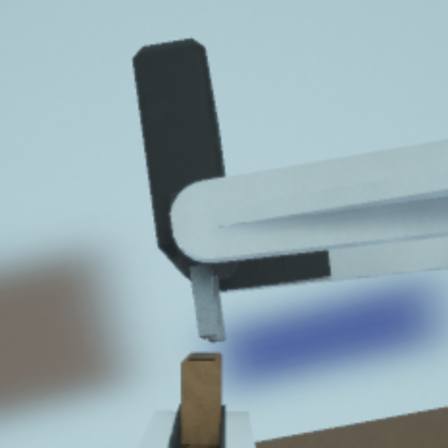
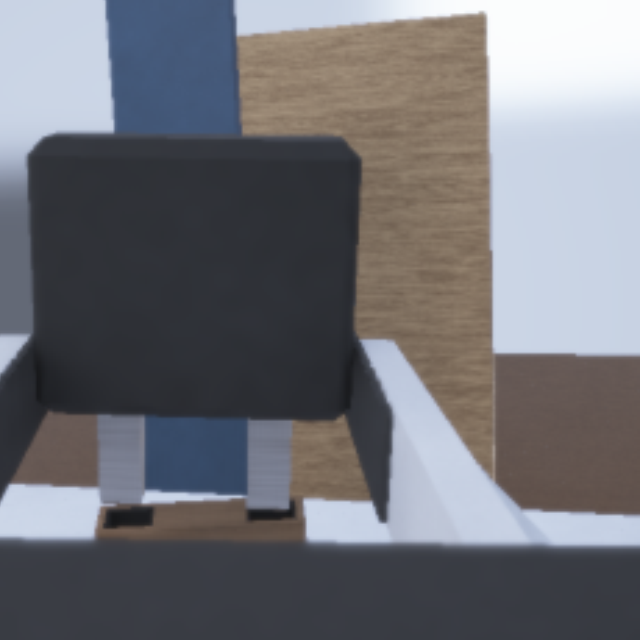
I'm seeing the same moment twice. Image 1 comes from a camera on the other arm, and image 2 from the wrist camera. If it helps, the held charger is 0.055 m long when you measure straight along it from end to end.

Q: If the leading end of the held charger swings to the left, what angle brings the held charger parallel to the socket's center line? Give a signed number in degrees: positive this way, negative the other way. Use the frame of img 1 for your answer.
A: 8

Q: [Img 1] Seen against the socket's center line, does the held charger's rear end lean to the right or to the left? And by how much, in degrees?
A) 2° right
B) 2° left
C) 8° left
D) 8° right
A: C

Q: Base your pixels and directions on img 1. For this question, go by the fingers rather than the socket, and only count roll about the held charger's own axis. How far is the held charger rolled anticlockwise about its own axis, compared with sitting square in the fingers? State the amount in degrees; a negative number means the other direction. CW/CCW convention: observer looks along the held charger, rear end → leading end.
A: -3

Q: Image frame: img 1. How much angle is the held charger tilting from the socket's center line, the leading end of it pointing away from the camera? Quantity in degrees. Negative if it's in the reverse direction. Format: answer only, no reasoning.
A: -4

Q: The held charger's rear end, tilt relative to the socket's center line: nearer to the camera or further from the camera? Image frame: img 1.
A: Further

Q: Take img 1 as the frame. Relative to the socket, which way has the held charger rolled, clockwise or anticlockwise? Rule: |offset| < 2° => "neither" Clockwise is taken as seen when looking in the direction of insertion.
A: Clockwise
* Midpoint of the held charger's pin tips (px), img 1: (214,339)
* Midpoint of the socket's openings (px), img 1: (203,356)
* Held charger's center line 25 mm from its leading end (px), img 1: (198,224)
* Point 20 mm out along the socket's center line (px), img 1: (204,263)
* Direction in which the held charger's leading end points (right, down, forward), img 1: [0.13, 0.99, 0.03]
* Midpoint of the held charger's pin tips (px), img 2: (195,502)
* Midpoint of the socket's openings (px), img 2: (200,513)
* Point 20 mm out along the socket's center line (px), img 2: (190,399)
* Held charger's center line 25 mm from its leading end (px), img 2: (195,343)
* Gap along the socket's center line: 3.6 mm
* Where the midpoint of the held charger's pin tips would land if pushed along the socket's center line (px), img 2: (196,522)
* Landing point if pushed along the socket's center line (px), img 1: (213,356)

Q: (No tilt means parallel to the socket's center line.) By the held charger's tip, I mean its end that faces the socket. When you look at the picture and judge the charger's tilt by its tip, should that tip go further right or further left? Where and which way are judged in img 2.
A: The tip should go further right.
